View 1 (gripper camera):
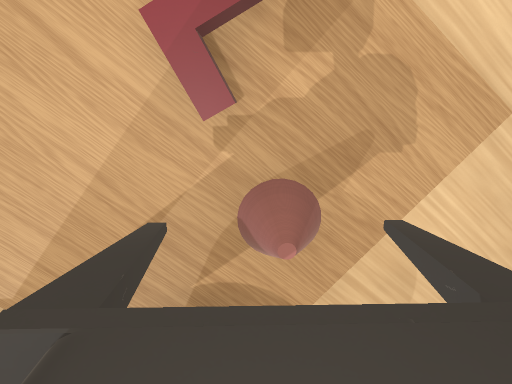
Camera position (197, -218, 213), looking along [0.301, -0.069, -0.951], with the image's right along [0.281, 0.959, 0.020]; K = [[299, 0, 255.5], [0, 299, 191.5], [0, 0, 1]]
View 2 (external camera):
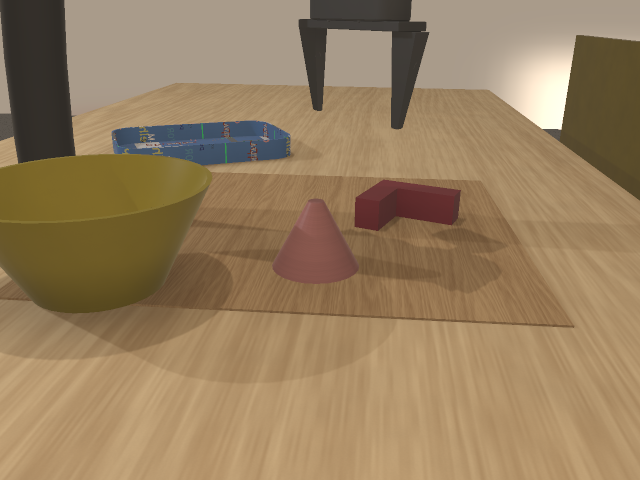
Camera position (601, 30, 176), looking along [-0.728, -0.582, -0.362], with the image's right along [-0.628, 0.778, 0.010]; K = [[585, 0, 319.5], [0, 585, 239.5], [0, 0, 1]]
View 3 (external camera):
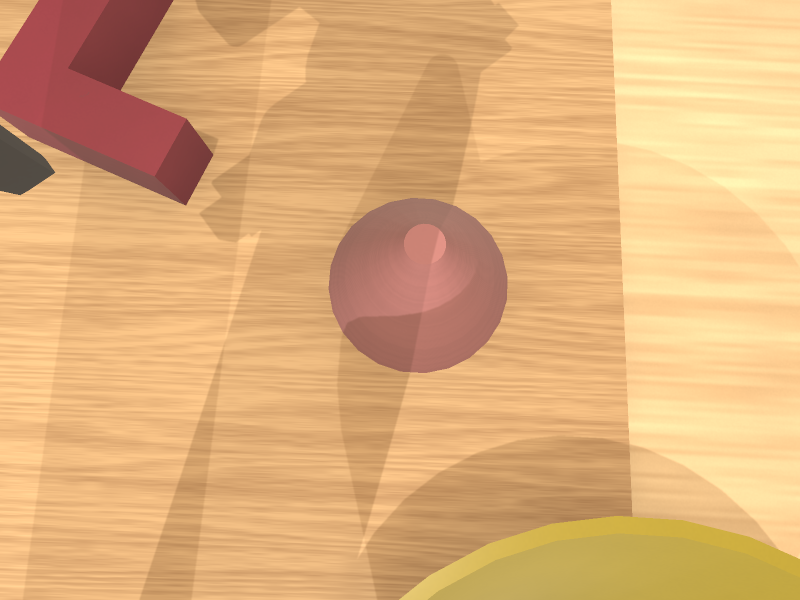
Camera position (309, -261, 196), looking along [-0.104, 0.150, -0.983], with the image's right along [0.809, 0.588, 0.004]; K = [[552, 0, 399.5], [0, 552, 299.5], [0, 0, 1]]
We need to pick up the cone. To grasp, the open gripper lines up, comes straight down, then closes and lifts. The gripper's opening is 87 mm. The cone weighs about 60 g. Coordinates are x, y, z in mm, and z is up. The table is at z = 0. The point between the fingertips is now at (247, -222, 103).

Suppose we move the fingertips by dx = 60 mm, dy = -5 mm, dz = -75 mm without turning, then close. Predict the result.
A finger catches its edge, and pushes it aside.

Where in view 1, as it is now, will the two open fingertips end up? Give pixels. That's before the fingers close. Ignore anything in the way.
(220, 258) and (344, 256)
